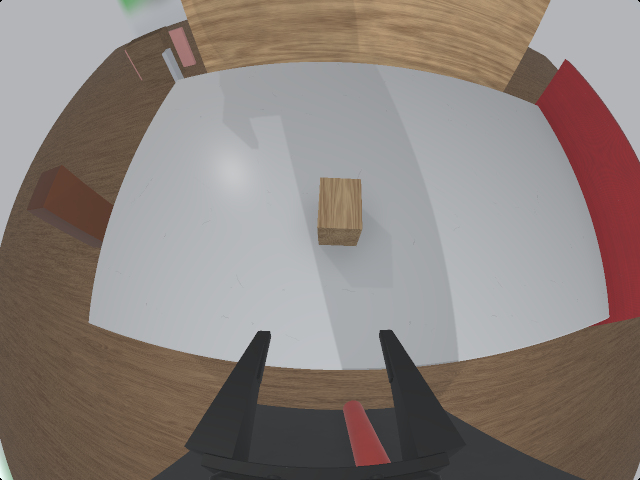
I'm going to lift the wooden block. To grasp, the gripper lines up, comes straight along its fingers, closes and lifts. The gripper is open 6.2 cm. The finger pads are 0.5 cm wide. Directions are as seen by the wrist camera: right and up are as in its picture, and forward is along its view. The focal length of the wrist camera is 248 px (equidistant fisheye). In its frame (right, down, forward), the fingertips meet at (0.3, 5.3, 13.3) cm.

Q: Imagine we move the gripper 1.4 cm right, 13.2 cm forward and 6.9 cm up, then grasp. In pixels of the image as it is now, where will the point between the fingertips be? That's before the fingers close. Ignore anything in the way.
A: (335, 224)

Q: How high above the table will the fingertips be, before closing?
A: 0.9 cm

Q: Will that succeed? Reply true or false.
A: true

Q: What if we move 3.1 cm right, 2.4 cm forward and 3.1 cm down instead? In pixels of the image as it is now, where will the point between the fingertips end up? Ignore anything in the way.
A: (369, 360)

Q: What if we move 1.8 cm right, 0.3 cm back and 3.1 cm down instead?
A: (355, 382)

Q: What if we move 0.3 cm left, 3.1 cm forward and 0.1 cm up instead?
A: (319, 316)

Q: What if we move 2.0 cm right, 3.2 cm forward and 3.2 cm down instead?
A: (351, 358)

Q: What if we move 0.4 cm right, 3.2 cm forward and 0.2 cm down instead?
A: (329, 319)

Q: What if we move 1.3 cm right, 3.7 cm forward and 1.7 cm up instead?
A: (342, 292)

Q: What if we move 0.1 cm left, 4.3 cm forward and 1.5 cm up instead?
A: (322, 292)

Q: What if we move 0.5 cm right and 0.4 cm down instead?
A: (334, 340)
